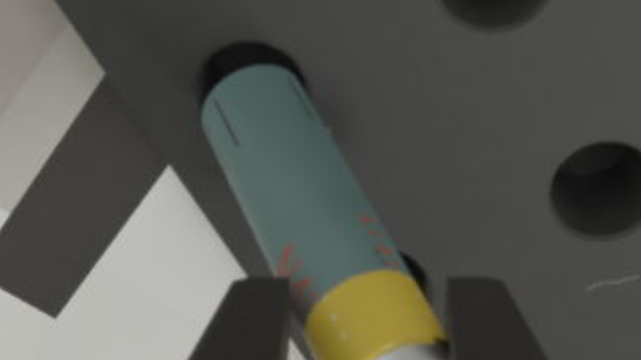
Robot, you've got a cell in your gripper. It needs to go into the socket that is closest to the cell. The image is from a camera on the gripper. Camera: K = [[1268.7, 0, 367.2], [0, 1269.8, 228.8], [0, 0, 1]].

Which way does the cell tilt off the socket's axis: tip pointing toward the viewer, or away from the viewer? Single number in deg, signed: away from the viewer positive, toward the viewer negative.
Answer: -10

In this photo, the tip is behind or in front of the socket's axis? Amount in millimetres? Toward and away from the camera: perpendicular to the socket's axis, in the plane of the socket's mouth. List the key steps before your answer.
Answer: Tip at [251, 106], socket at [251, 96]
Gap along the axis ≈ 4.6 mm
Pushed straight in, it lands at [254, 92]
Its miss has a component of 4.5 px toward the viewer
Scale that way ≈ 6.58 px/mm
Offset = 4.5 / 6.58 = 0.7 mm
Answer: 0.7 mm in front

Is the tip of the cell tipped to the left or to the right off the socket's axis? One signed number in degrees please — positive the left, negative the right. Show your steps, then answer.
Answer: Tip at [251, 106]
30 mm back along its center line: [332, 259]
If it were straight, that would be at [230, 218]
The difference has a component of 110.4 px to the right
At about 8.54 px/mm, that's 110.4 / 8.54 = 12.9 mm
Its rear end leans asin(12.9 / 30) = 25° that way, so its tip points to the left
Answer: 25

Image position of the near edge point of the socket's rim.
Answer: [261, 45]

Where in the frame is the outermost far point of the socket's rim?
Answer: [241, 145]

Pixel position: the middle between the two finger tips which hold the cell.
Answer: [367, 296]

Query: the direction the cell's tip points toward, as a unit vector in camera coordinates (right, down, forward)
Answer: [-0.38, -0.67, 0.64]

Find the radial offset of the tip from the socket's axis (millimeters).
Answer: 0.8
